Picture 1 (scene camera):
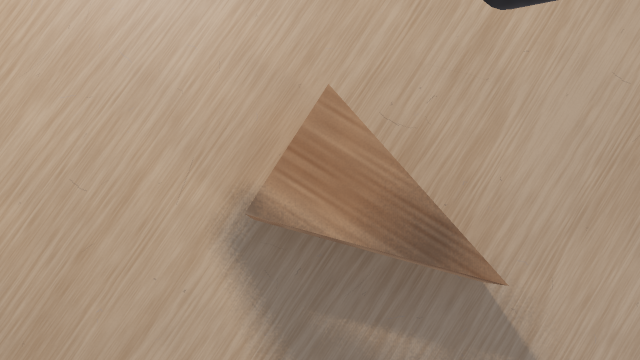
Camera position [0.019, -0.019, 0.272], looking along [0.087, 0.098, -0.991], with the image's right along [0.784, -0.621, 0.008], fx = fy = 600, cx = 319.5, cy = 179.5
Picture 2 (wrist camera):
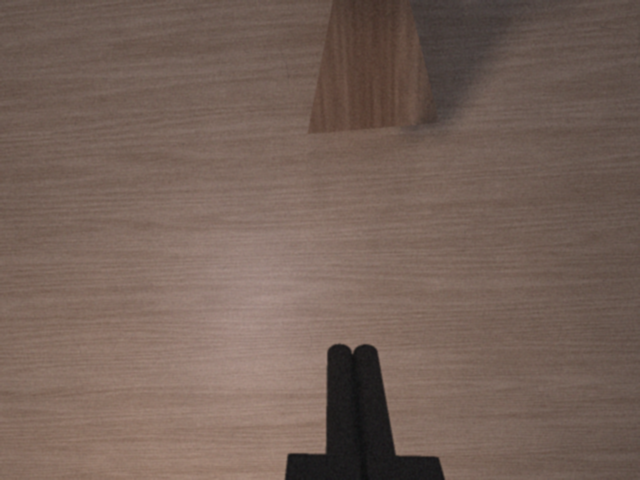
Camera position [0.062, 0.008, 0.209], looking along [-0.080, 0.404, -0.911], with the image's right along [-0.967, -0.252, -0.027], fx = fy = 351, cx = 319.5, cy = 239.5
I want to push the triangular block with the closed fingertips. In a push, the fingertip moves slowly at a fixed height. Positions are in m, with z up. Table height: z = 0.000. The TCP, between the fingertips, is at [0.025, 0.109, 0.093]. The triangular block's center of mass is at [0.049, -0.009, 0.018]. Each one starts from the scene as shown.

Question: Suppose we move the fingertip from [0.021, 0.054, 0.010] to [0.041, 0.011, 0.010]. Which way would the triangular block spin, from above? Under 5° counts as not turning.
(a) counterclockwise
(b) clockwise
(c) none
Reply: c

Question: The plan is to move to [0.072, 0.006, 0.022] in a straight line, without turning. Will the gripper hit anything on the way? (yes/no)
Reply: yes

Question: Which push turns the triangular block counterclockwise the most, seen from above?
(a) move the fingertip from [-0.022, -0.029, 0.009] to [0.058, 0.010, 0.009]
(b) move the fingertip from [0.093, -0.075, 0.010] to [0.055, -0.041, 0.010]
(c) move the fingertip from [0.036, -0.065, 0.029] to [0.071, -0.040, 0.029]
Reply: (c)
